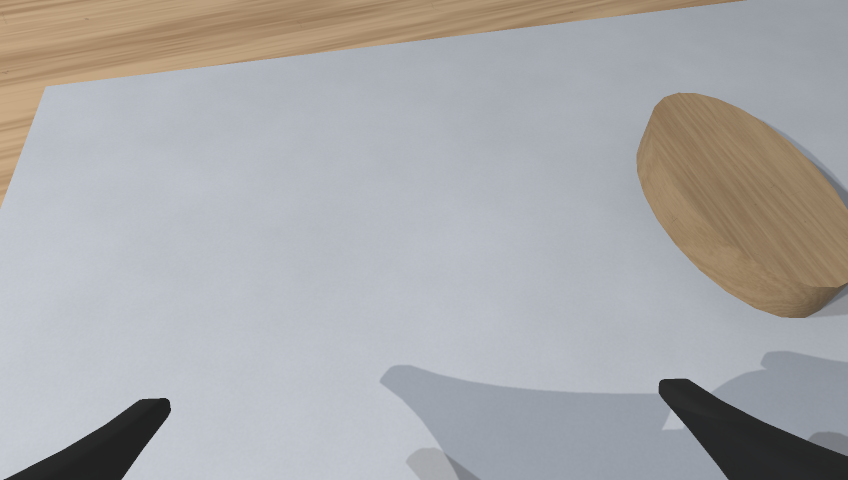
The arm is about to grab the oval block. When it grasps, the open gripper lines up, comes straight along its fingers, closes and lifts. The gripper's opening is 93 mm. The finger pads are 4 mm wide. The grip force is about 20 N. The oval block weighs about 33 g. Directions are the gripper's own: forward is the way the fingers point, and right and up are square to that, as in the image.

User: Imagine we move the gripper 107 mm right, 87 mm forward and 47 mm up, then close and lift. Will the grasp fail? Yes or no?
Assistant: Yes

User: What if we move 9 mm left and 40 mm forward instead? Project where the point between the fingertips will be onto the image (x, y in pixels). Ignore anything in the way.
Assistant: (379, 325)

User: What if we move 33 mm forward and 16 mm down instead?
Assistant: (416, 392)

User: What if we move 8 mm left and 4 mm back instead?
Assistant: (375, 407)
